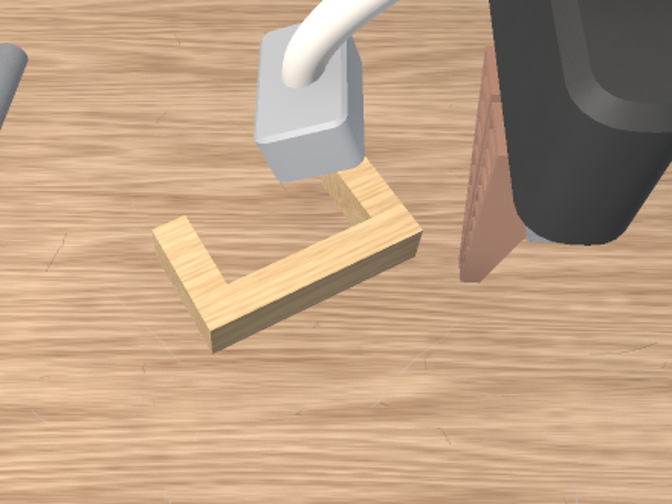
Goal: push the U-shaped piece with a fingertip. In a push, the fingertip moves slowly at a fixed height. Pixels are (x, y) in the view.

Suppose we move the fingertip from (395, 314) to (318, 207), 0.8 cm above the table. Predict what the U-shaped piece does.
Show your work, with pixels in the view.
In the view, it goes mostly up.
The center of mass is at (295, 256).
The push's line passes right of the center of mass.
Pushing up, right of the center of mass, turns it counterclockwise.
Answer: It slides, and turns counterclockwise by about 35° (seen from above).
